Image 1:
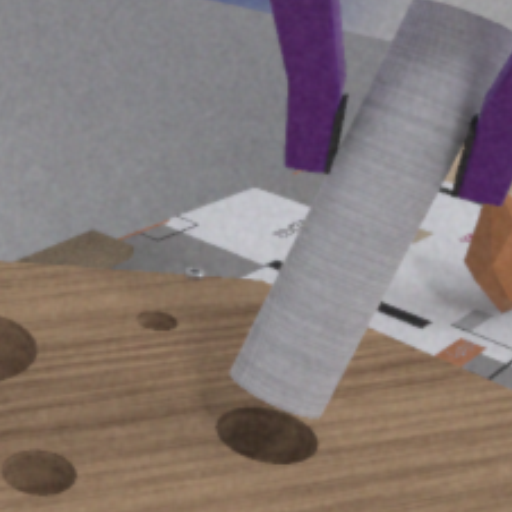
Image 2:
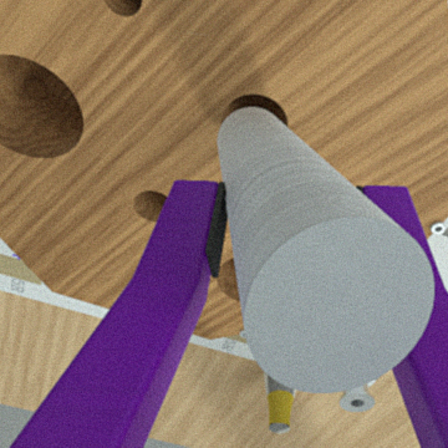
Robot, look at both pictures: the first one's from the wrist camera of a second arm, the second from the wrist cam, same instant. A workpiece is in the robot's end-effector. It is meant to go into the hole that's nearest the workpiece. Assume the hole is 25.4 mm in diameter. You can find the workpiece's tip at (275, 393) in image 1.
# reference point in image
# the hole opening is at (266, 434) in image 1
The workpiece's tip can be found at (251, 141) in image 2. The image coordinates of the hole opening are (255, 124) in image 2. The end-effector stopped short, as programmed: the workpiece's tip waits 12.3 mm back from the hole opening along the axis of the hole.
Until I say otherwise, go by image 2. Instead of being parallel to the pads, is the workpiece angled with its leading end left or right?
Left
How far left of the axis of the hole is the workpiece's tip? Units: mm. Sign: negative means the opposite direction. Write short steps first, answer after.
Leading end at (251, 141), hole at (255, 124)
Gap along the axis ≈ 12.3 mm
Pushed straight in, it lands at (254, 124)
Its miss has a component of 0.0 px left
Scale that way ≈ 2.64 px/mm
Offset = 0.0 / 2.64 = 0.0 mm
Final answer: 0.0
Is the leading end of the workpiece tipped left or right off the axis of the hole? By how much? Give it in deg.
9 degrees left
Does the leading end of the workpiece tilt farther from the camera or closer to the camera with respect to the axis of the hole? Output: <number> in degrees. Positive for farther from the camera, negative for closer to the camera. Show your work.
Leading end at (251, 141)
50 mm back along its center line: (276, 187)
If it were straight, that would be at (231, 242)
The difference has a component of 53.5 px closer to the camera
At about 3.23 px/mm, that's 53.5 / 3.23 = 16.6 mm
Its rear end leans asin(16.6 / 50) = 19° that way, so its leading end points farther from the camera
Final answer: 19
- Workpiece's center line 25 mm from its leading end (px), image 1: (321, 302)
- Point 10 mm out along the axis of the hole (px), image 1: (273, 401)
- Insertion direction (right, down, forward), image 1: [-0.05, 0.88, 0.48]
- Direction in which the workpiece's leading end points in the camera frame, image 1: [-0.36, 0.89, 0.28]
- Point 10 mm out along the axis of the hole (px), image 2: (252, 137)
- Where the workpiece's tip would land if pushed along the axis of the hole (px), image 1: (266, 434)
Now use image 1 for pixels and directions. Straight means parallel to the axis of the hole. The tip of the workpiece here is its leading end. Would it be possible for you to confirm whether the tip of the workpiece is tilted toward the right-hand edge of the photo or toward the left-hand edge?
It is tilted toward the left-hand edge.
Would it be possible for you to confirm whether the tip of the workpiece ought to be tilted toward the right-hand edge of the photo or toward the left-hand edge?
It ought to be tilted toward the right-hand edge.
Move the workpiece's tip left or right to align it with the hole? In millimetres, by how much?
0.0 mm
